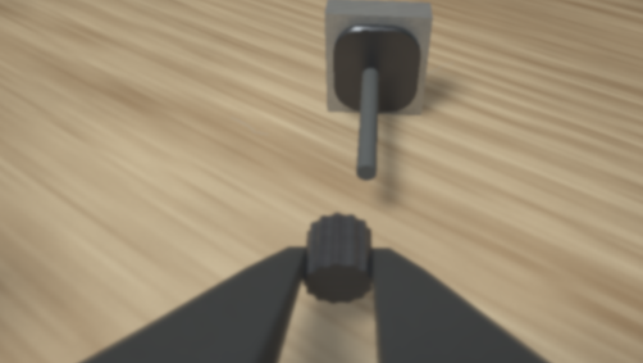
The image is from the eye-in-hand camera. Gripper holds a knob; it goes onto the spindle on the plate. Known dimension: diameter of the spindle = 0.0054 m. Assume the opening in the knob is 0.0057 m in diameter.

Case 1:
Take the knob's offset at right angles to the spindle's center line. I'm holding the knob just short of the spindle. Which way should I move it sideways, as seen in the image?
Right.

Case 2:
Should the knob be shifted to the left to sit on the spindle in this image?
No

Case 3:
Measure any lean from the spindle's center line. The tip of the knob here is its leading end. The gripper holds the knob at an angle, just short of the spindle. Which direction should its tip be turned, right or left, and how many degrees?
Right, 3 degrees

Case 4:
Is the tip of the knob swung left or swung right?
It's swung left.
